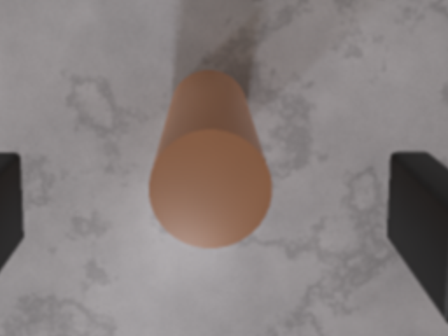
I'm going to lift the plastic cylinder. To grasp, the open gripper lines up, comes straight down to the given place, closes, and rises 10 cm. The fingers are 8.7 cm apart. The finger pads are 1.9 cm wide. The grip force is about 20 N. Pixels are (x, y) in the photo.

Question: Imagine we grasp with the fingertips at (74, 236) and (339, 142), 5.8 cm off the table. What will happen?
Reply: It's held firmly, and lifts cleanly.
